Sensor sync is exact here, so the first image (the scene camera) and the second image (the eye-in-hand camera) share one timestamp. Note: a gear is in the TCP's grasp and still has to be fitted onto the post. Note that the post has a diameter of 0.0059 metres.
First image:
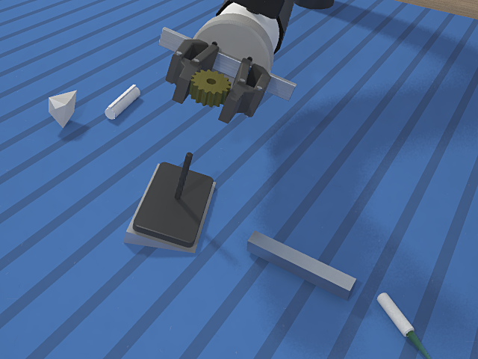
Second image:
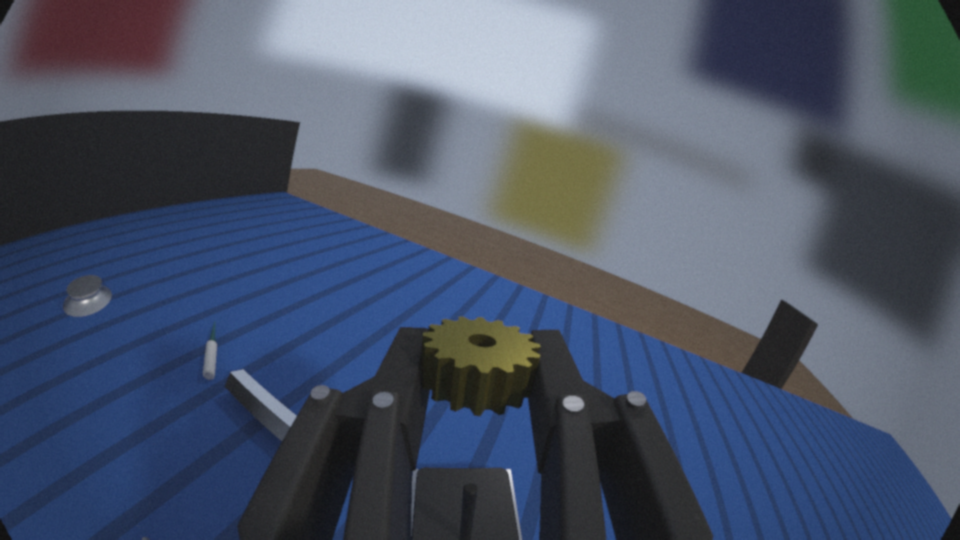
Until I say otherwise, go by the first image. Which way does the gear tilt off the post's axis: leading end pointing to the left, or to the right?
Right
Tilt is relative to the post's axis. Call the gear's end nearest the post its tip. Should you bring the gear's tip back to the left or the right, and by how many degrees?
The left, 4°
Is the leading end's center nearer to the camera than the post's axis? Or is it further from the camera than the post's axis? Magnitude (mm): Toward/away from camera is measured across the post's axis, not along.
Further, 2 mm
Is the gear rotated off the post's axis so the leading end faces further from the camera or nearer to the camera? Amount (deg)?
Further, 5°
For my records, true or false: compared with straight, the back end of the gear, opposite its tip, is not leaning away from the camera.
True
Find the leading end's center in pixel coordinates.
(208, 95)
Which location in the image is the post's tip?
(189, 153)
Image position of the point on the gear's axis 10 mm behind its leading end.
(210, 84)
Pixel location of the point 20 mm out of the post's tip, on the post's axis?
(195, 135)
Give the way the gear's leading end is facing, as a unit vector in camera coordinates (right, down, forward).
[-0.20, 0.70, 0.69]
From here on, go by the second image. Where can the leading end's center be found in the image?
(476, 380)
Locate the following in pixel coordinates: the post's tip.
(470, 487)
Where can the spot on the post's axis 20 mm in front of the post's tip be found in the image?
(473, 459)
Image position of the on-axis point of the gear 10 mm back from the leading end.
(480, 349)
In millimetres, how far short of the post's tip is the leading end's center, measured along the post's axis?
59 mm
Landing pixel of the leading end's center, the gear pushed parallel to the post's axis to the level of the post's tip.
(467, 491)
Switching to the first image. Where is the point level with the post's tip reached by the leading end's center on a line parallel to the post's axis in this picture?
(191, 153)
